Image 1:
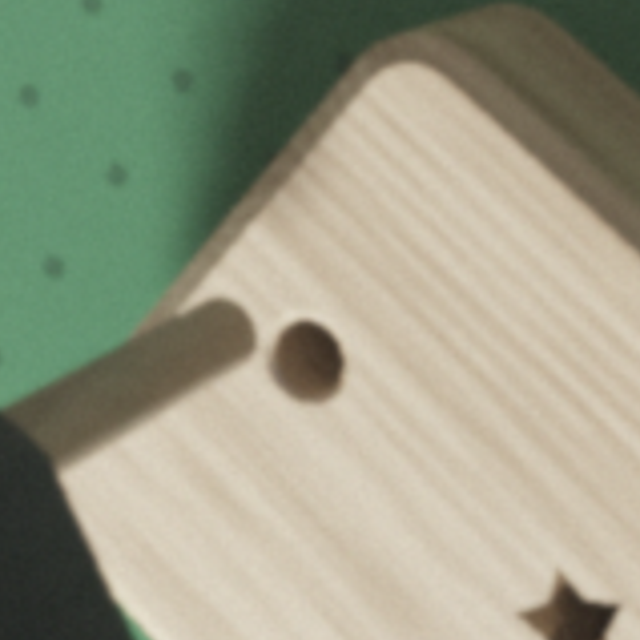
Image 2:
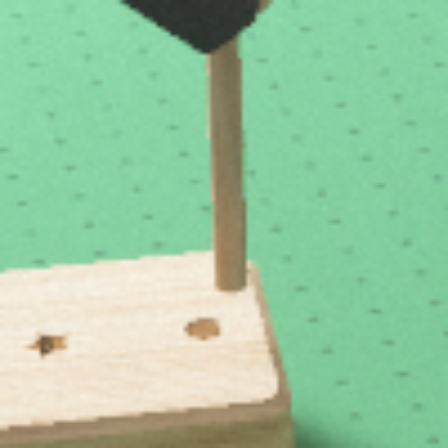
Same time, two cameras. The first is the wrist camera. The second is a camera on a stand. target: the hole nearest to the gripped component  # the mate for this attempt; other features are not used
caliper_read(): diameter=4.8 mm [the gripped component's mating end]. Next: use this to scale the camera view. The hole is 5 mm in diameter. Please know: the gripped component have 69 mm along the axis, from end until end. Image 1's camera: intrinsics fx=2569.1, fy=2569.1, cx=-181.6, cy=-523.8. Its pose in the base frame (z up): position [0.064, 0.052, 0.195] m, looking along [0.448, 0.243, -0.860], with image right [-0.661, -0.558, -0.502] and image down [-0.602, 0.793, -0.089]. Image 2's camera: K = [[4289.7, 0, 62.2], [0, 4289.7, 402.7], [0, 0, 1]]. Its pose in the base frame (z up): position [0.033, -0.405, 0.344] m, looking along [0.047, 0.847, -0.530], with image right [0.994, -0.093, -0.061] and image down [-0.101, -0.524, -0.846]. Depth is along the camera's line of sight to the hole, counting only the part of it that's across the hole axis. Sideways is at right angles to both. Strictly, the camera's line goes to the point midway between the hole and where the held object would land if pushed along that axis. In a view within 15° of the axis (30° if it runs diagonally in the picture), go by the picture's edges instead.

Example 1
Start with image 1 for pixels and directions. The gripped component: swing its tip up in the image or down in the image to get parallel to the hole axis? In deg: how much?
0°
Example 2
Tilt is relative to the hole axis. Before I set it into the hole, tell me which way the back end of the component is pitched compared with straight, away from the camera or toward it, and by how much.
Away from the camera by 5°
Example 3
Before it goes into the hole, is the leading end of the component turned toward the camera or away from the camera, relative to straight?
toward
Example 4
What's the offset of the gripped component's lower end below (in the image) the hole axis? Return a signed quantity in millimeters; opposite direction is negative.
-3.9
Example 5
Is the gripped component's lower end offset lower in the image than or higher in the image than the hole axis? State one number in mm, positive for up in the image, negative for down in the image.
3.9
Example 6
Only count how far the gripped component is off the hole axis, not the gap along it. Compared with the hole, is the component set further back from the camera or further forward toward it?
Further back
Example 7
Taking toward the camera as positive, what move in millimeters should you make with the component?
1.4 mm
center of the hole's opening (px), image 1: (306, 357)
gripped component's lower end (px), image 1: (224, 333)
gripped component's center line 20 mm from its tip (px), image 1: (79, 414)
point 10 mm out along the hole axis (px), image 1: (253, 390)
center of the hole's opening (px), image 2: (204, 328)
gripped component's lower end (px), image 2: (231, 285)
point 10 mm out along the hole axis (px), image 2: (201, 268)
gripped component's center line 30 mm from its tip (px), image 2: (224, 93)
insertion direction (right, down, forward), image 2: [0.06, 0.85, 0.53]
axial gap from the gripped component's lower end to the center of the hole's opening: 6.6 mm
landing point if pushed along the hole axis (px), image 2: (233, 325)
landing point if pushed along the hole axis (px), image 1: (259, 314)
